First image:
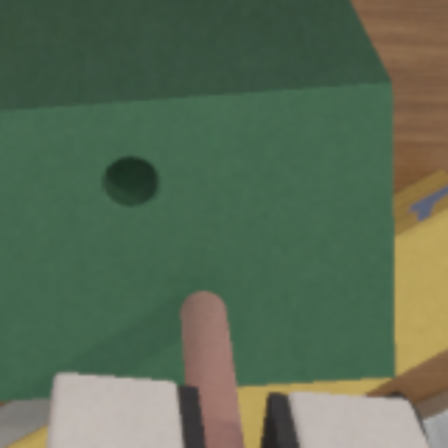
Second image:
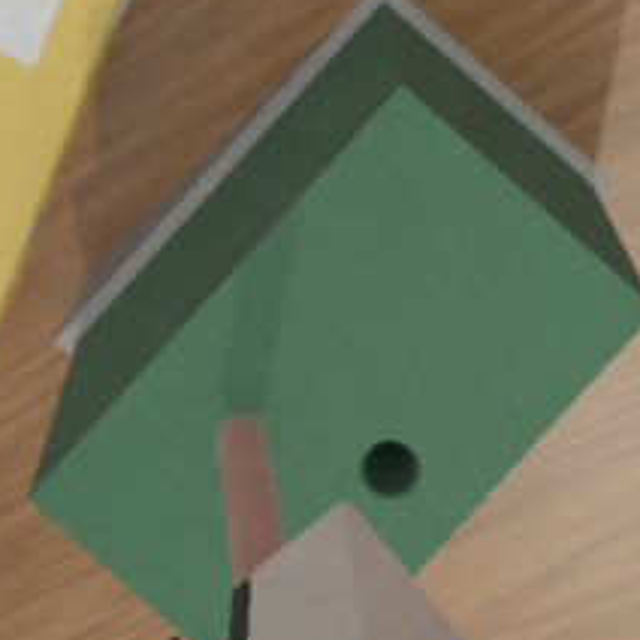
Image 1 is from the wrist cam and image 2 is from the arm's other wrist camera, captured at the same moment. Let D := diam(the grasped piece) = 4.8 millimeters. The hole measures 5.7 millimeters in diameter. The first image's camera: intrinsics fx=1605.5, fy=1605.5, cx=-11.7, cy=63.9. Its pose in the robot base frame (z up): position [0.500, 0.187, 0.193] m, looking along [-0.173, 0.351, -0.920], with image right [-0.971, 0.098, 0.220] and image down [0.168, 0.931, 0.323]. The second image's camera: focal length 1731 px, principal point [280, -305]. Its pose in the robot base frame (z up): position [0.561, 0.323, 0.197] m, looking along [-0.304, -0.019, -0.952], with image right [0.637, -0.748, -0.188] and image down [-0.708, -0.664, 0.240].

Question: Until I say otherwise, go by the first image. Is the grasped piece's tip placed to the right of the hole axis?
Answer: Yes
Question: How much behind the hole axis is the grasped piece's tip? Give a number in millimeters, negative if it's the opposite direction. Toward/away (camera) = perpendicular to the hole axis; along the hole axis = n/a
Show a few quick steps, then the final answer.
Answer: The first image: tip at [203, 312], hole at [130, 183]
The second image: tip at [240, 437], hole at [389, 469]
Let g be the gap along the axis, d the offset away from the first image's camera, and s the offset to the right in the first image
s ≈ 5.9 mm
In the first image it looks 14.2 mm out along the axis: 0.43 g + 0.9 d - 0.04 s = 14.2
In the second image it looks -4.3 mm out along the axis: 0.45 g - 0.63 d + 0.64 s = -4.3
Solving: g = 2.7 mm, d = 14.7 mm
=> 14.7
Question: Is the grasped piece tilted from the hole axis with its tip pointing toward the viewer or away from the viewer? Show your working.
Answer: If it were straight, the grasped piece would be seen about 30° from end-on
It's seen about 23° from end-on
Its back end leans 30 - 23 = 7° toward the viewer, so its tip points away from the viewer
=> Away
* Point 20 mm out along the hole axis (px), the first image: [138, 275]
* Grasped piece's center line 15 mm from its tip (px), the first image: [209, 372]
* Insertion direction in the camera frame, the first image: [0.05, -0.36, 0.93]
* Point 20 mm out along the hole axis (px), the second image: [401, 578]
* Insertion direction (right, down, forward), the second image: [0.01, -0.04, 1.00]
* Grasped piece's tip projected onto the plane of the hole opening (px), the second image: [241, 424]
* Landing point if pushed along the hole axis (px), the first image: [201, 300]
